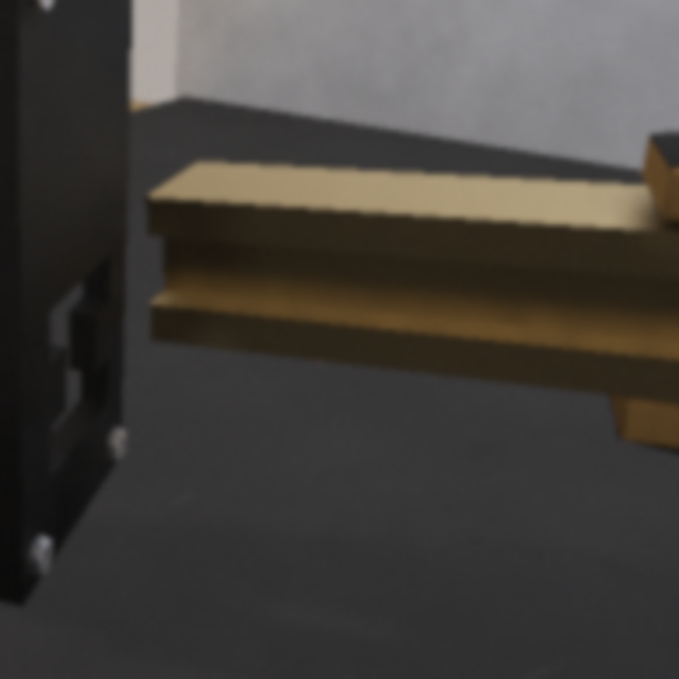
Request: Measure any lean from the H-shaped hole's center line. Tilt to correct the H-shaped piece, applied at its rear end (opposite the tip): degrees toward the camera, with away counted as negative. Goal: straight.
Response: -7°
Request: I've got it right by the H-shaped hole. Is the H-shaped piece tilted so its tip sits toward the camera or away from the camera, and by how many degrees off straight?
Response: Tip away from the camera, 7°
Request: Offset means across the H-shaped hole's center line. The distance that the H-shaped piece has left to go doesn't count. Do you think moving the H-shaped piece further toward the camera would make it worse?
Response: No
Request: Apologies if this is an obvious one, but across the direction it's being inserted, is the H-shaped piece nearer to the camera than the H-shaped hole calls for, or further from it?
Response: further
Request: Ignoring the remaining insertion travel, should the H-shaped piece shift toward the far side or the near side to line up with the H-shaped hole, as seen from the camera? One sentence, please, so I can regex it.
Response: It should shift toward the near side.
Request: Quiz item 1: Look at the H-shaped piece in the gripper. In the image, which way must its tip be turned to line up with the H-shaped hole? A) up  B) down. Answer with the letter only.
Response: A
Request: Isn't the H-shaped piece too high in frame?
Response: Yes
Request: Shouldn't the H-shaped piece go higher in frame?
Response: No
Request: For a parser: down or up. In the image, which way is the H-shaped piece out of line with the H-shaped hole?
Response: up
